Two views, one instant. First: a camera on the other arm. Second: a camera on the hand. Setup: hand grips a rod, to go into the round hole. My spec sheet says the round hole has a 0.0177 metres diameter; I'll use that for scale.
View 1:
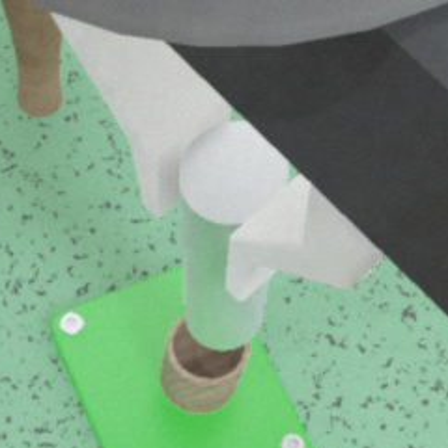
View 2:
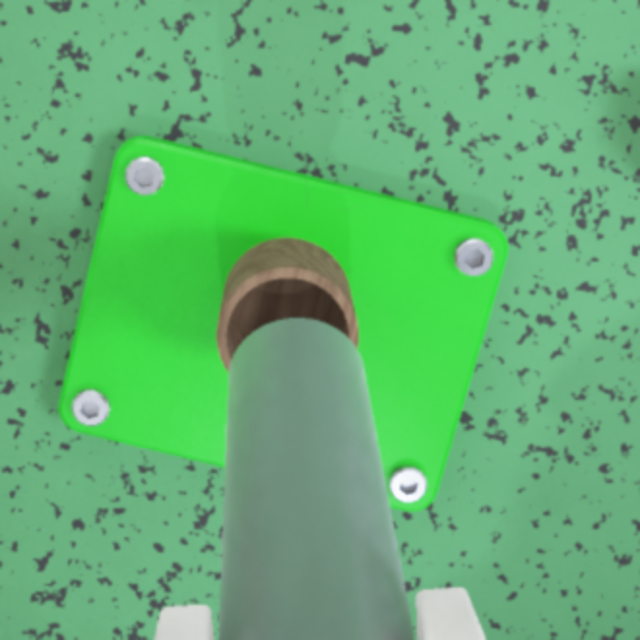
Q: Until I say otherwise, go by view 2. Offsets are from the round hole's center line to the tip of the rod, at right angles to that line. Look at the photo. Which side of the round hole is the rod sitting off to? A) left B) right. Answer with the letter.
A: B
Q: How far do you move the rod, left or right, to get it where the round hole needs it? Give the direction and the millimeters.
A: 1 mm left
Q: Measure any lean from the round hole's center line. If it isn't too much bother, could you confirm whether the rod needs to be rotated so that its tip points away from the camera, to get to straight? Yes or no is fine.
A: Yes
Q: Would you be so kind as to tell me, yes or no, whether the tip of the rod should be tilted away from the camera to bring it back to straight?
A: Yes
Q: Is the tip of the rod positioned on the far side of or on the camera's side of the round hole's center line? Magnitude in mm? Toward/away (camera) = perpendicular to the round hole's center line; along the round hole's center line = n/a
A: 0 mm
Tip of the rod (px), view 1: (223, 312)
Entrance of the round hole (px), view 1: (208, 345)
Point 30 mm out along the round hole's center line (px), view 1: (227, 282)
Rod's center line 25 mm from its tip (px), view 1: (226, 268)
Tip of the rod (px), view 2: (296, 378)
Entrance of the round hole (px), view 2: (287, 337)
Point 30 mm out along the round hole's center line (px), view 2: (288, 418)
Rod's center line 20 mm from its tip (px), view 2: (303, 473)
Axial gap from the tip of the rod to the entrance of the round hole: 18 mm
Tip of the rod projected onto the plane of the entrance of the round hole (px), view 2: (295, 334)
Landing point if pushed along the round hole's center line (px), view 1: (212, 347)
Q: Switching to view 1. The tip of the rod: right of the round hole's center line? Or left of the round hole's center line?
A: Right
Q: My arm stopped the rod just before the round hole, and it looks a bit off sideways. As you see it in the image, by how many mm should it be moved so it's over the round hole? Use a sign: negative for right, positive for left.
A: +1 mm
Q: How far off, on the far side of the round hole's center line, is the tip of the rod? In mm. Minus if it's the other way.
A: 0
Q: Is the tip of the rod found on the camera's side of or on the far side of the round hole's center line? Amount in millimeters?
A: 0 mm
